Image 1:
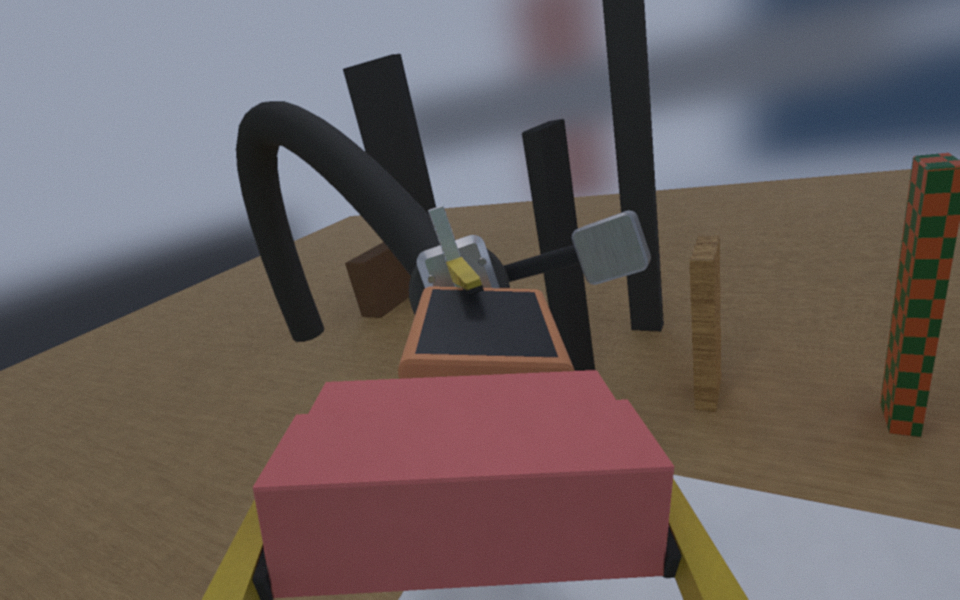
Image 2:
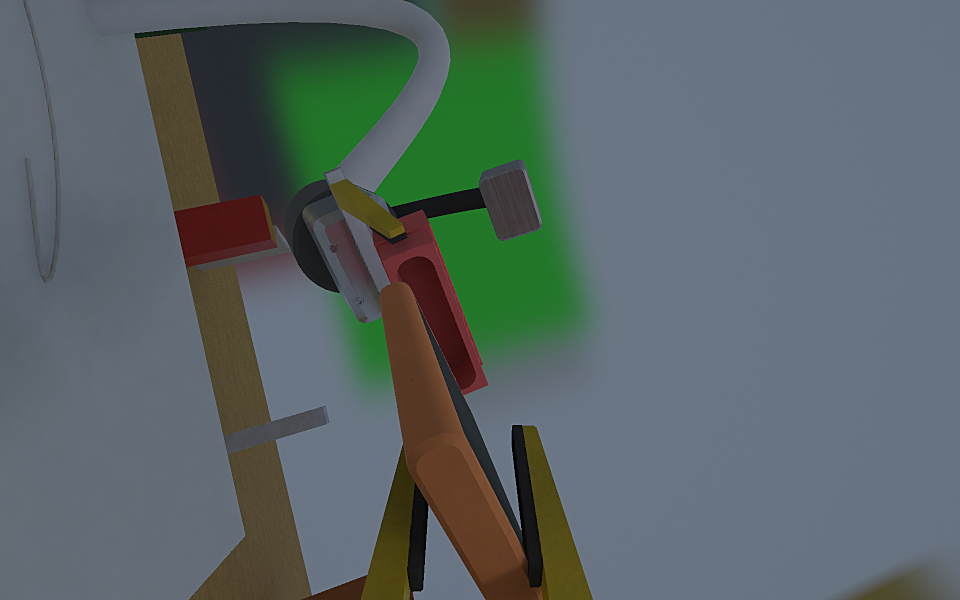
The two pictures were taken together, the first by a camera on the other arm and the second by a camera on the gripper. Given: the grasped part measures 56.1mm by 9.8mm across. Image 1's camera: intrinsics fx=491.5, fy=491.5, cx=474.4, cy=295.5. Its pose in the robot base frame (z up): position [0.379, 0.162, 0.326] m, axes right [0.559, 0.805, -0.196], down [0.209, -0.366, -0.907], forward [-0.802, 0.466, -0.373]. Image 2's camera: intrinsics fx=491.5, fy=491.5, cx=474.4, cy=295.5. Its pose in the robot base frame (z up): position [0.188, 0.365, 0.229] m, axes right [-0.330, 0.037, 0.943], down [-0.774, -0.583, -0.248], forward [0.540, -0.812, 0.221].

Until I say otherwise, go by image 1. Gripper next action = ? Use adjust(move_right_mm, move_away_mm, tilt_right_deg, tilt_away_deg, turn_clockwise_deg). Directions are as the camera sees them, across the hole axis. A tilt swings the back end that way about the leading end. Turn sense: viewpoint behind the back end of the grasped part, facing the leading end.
adjust(-7.2, -6.3, -3, 2, 3)
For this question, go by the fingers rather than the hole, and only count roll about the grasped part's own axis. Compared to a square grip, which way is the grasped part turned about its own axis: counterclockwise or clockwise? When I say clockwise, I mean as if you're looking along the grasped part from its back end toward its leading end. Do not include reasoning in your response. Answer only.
counterclockwise
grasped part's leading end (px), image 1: (486, 376)
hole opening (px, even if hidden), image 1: (463, 411)
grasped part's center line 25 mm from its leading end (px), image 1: (485, 344)
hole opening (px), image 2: (439, 328)
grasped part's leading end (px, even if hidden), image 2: (428, 358)
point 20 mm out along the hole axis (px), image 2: (447, 353)
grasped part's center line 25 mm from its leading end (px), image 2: (441, 400)
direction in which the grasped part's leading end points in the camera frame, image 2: [-0.23, -0.33, 0.92]
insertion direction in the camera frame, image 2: [-0.21, -0.38, 0.90]
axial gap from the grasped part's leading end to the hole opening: 31.1 mm
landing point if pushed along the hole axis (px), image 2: (417, 317)
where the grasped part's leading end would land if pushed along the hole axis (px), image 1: (494, 430)
